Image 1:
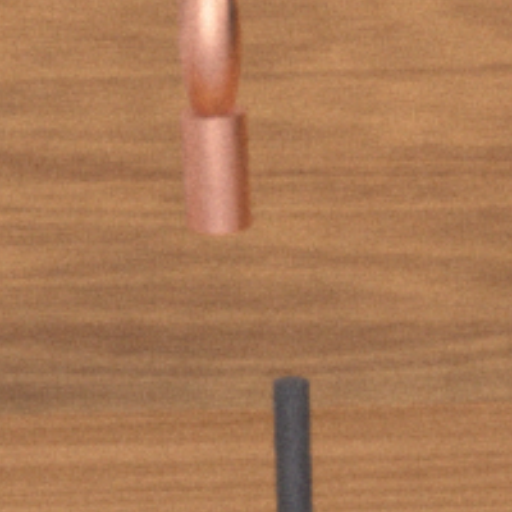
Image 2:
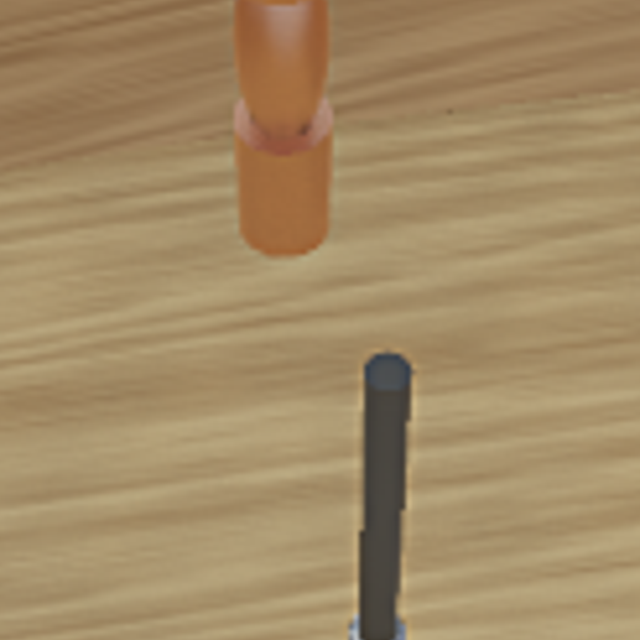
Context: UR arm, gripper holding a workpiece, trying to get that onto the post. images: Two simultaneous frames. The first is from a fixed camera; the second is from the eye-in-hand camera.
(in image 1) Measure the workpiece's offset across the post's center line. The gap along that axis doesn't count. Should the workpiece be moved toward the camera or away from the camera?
toward the camera
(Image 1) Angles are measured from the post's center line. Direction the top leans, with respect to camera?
Toward the camera.
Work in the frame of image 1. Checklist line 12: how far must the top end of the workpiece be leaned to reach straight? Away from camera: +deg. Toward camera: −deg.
4°
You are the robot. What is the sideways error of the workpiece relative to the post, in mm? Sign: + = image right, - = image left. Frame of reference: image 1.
-10.0 mm
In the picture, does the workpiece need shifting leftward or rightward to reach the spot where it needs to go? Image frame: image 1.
It needs shifting rightward.
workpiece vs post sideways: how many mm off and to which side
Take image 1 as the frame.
10.0 mm, left
